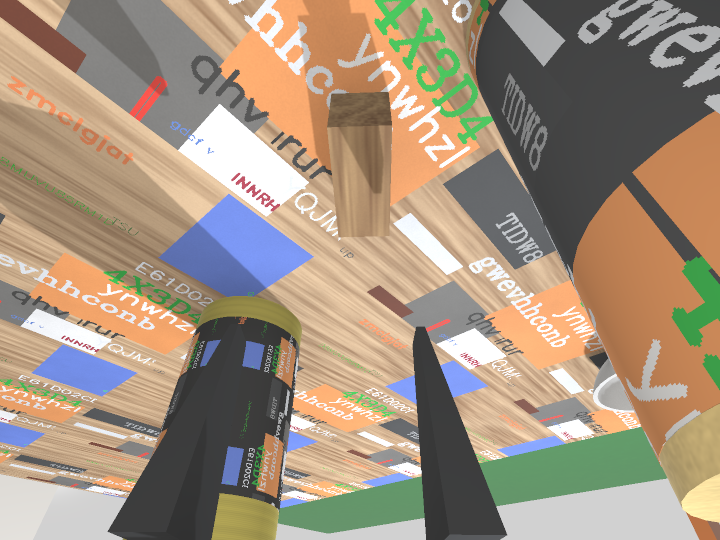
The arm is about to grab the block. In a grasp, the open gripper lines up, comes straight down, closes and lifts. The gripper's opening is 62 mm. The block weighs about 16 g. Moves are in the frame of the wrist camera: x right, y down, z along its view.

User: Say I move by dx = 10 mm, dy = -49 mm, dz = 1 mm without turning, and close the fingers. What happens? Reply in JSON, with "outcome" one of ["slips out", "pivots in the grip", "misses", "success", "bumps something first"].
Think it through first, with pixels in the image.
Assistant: Open fingertips: (270, 197) and (440, 200)
Their height above the table: 30 mm
Way in: clear.
Between the pads: nothing. They close 4 mm short of it.
Answer: {"outcome": "misses"}
